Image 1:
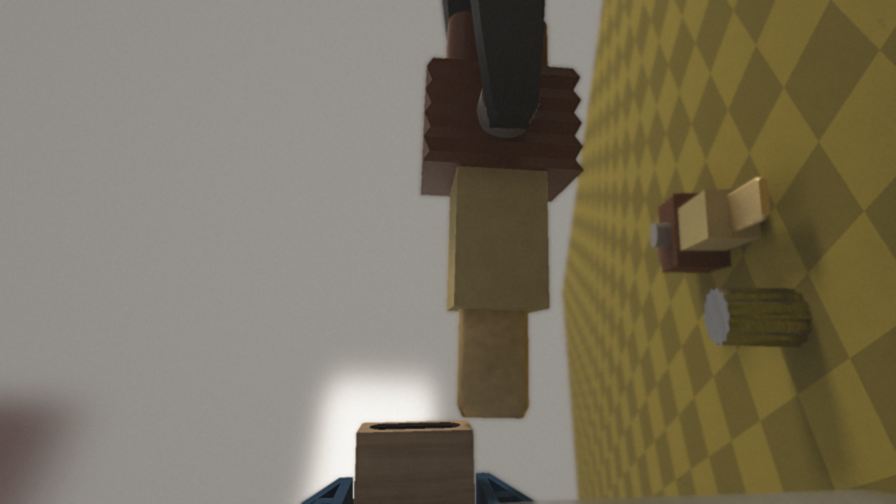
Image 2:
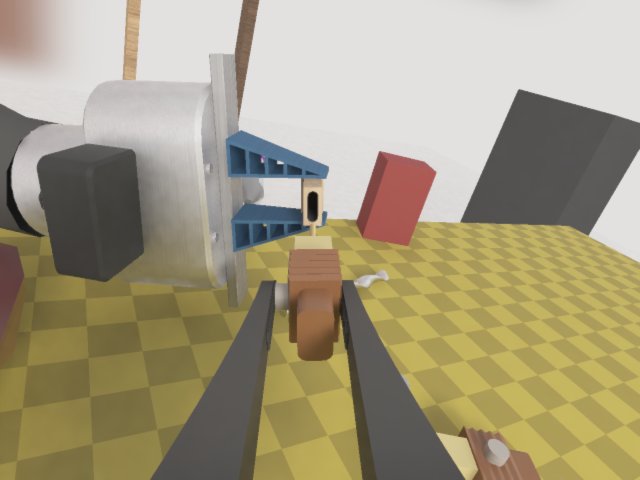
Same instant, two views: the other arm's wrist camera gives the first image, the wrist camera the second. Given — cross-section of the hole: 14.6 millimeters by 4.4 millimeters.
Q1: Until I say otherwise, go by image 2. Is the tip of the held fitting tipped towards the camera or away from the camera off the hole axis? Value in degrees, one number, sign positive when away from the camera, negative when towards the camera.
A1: -2

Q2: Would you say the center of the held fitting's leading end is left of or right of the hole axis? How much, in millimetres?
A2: 0.6 mm left

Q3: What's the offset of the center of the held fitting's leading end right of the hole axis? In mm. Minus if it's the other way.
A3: -0.6

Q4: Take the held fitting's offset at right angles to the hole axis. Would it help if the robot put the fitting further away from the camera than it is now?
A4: No

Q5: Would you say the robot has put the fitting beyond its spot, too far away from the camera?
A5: Yes

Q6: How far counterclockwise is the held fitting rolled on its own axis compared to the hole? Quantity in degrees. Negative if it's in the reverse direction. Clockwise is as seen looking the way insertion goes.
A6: 1

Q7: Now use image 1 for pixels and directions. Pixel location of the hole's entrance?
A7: (415, 425)

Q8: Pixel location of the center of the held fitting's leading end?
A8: (492, 417)

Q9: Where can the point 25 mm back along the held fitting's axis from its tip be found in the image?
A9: (493, 274)

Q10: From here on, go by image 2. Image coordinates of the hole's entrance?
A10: (312, 206)

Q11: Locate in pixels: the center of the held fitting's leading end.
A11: (312, 234)

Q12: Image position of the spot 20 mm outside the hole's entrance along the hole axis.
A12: (313, 222)

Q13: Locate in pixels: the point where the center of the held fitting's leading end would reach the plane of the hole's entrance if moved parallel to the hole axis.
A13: (312, 233)

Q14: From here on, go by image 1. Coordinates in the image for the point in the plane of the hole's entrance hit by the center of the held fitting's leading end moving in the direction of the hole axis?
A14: (493, 423)
